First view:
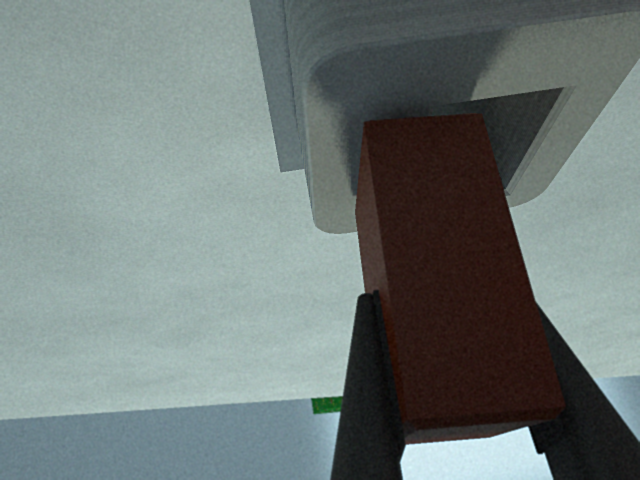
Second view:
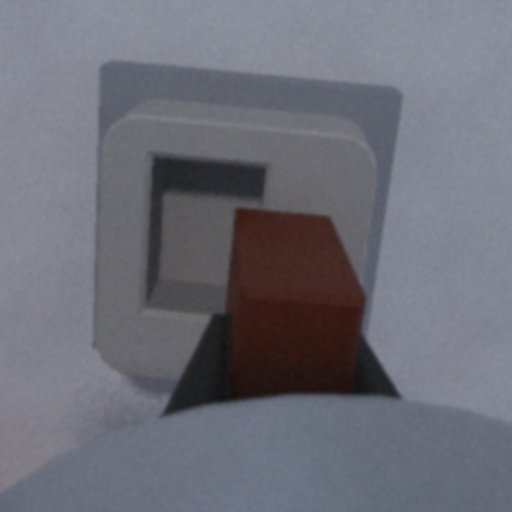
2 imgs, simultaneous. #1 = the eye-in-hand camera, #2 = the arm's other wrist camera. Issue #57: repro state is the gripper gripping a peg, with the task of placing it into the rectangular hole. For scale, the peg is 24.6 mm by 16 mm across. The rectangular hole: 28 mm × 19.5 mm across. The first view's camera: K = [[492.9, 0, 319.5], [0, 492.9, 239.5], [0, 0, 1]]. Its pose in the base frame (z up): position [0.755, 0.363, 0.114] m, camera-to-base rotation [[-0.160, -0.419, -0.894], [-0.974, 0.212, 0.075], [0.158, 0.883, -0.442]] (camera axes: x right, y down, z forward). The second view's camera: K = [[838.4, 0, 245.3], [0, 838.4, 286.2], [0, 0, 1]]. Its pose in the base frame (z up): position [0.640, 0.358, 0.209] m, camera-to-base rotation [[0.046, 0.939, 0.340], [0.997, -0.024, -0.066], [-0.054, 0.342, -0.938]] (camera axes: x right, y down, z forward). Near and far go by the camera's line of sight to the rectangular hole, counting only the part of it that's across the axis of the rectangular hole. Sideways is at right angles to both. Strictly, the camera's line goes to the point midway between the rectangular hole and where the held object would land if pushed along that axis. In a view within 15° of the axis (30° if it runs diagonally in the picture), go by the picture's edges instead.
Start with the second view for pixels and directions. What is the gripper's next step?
Tilt the peg's back end 5 deg left, pivoting on its leading end. Move the peg 13 mm left and 3 mm closer to the camera. Then guide it straight in.
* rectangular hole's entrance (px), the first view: (477, 158)
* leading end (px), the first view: (408, 164)
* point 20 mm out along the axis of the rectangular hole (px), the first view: (516, 265)
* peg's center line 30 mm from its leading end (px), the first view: (444, 353)
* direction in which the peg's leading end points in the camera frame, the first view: [-0.08, -0.89, 0.45]
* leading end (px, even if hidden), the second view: (274, 278)
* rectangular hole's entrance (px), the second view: (202, 242)
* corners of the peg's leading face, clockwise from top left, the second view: (240, 211), (322, 219), (305, 340), (227, 334)
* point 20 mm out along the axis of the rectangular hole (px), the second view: (189, 280)
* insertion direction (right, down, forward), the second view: [0.05, -0.34, 0.94]
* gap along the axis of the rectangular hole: 2 mm
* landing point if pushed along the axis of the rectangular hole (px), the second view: (274, 274)
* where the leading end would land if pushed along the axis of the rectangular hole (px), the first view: (405, 153)
